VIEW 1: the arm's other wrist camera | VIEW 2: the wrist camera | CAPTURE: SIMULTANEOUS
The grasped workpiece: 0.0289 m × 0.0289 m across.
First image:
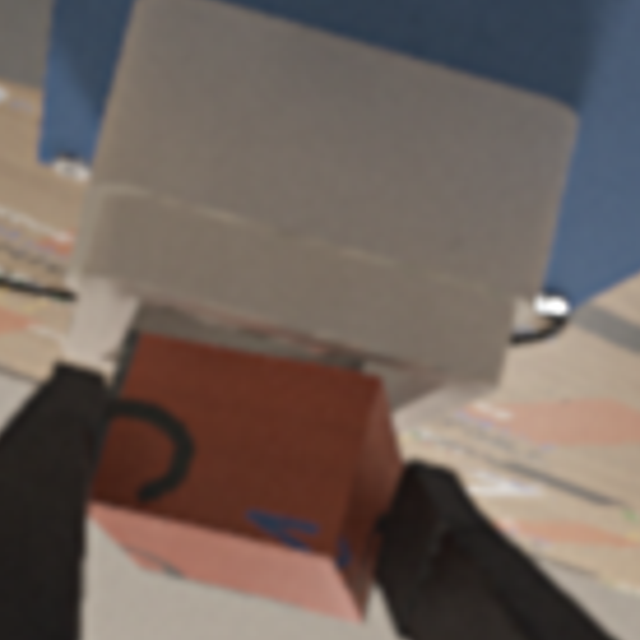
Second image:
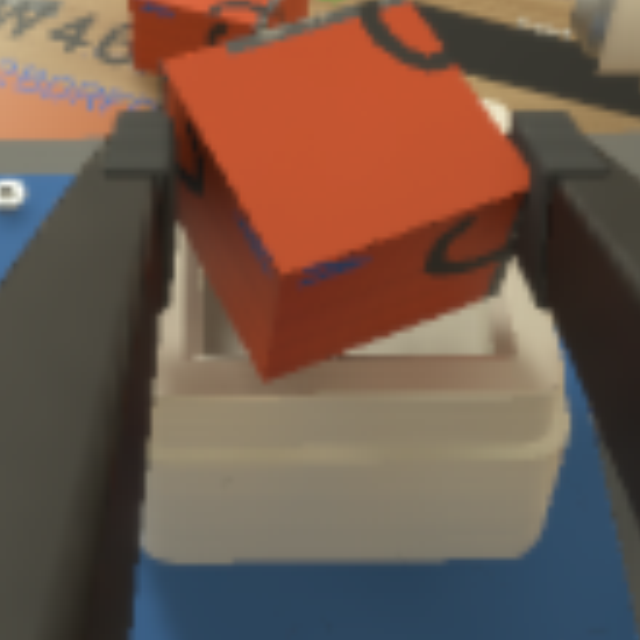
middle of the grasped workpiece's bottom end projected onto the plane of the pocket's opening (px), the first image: (281, 370)
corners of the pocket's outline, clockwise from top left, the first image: (141, 304), (426, 383), (349, 424), (113, 360)
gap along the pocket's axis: 0.004 m
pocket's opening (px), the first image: (256, 370)
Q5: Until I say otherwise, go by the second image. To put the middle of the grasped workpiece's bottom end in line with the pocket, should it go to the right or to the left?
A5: right
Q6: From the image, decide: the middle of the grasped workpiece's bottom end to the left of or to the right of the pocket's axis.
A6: left
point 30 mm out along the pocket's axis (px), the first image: (195, 616)
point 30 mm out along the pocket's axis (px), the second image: (355, 38)
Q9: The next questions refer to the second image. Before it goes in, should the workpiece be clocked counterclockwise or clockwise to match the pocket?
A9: clockwise
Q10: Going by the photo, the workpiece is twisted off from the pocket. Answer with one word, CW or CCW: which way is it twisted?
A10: CCW
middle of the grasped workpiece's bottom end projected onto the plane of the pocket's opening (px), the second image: (321, 257)
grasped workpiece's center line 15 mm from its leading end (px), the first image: (237, 521)
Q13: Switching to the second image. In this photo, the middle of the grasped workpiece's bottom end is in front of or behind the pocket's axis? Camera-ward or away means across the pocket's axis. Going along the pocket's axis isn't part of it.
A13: in front
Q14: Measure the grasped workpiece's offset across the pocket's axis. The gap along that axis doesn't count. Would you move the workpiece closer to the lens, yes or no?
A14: No
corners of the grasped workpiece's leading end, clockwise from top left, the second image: (155, 179), (375, 108), (498, 295), (263, 383)
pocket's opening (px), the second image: (340, 234)
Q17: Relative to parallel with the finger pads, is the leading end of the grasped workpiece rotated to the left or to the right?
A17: left
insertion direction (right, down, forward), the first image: [0.25, -0.96, 0.13]
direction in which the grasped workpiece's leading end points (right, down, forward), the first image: [0.30, -0.92, 0.25]
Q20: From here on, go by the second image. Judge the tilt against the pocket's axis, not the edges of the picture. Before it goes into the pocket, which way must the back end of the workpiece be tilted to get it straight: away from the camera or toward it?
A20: The back end must be tilted 6° away from the camera.
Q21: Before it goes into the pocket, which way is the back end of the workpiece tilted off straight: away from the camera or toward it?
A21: The back end is tilted 6° toward the camera.
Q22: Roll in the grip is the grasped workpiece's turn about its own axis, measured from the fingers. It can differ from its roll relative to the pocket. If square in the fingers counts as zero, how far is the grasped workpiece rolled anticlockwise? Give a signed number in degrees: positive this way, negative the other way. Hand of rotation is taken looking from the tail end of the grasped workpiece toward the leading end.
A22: 25
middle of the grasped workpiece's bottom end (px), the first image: (273, 401)
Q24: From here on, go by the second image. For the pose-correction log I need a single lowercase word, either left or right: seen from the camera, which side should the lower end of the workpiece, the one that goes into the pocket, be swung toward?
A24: right
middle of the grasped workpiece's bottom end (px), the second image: (323, 236)
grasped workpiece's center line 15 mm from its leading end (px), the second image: (340, 154)
